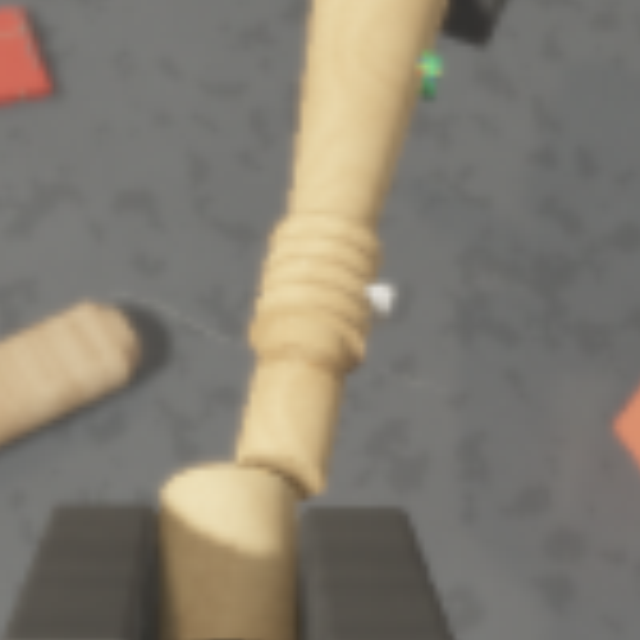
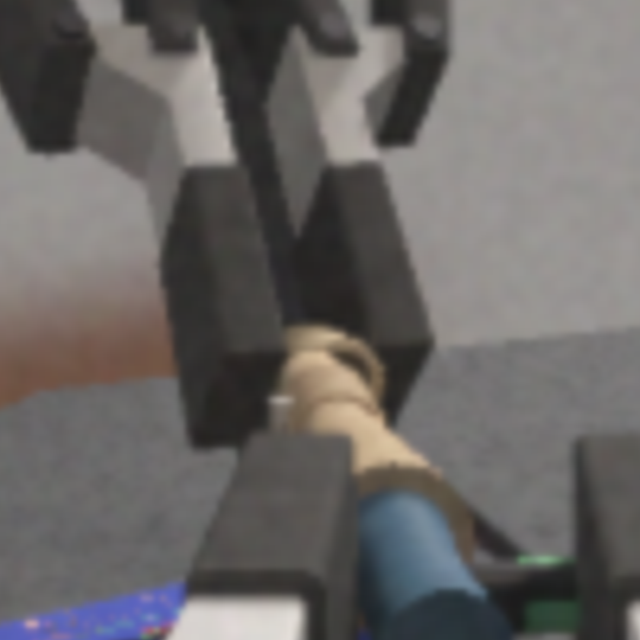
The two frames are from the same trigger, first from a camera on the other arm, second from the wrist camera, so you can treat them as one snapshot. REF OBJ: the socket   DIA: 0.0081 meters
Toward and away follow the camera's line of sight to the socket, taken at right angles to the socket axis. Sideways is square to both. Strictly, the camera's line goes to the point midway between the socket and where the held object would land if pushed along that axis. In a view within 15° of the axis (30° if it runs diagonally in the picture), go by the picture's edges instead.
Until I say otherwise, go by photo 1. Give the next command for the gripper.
Swing the gripped component's rear end 11 deg left and 4 deg closer to the camera, pivoting on its tip. Move the gripped component 4 mm left and 1 mm farther from the camera. Then push it straight in.
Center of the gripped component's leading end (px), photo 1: (279, 476)
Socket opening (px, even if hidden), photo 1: (229, 492)
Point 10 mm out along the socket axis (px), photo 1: (229, 383)
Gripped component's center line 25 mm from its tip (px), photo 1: (329, 239)
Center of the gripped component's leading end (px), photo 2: (311, 382)
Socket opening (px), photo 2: (341, 385)
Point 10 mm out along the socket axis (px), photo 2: (369, 399)
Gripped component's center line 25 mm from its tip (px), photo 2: (338, 438)
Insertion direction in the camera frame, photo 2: [-0.35, 0.08, 0.93]
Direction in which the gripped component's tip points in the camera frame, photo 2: [-0.16, 0.02, 0.99]
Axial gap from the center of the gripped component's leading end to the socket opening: 1 mm
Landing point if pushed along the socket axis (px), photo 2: (309, 380)
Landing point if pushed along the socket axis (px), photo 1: (279, 488)
